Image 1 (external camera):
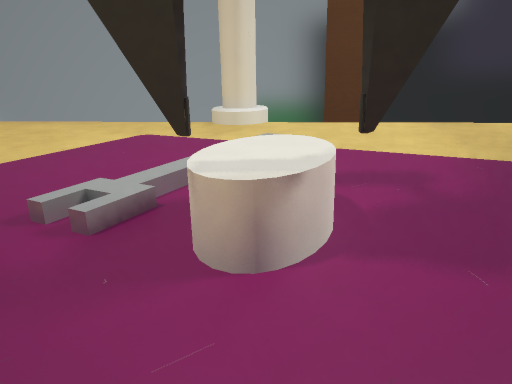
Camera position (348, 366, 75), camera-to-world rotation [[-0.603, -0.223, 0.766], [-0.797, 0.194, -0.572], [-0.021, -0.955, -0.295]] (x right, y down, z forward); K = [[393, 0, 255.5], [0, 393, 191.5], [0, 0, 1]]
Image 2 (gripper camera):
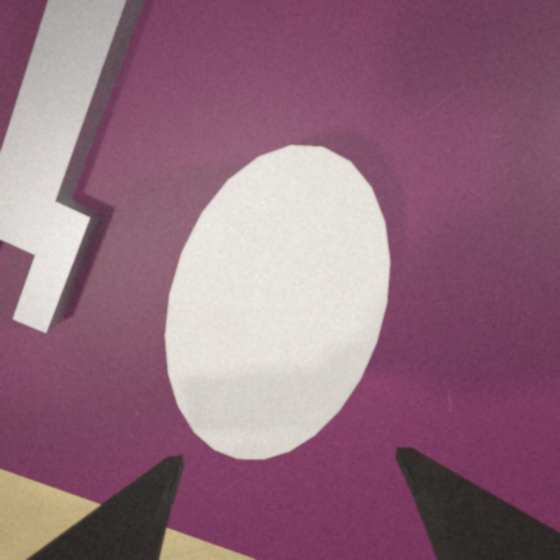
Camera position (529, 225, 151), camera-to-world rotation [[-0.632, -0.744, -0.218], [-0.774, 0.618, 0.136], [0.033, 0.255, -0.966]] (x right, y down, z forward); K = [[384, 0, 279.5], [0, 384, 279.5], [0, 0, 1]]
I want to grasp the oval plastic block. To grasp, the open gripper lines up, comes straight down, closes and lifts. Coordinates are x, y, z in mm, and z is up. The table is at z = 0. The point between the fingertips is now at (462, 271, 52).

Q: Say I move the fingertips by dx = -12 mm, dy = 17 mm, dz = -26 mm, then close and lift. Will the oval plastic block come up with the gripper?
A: No
